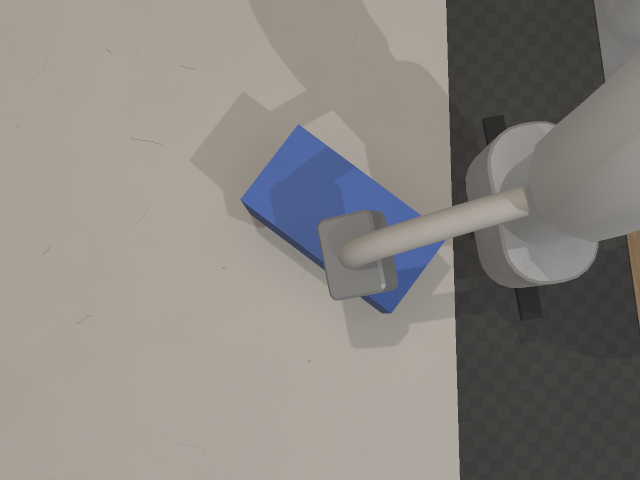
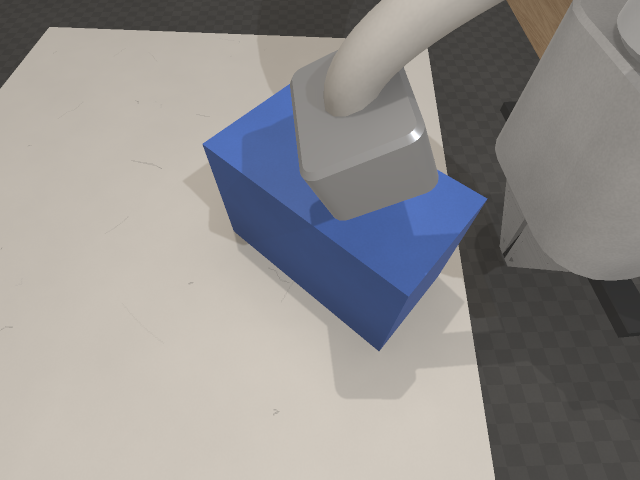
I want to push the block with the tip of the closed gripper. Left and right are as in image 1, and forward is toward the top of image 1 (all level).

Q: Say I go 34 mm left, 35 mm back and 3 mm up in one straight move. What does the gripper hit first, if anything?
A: The block
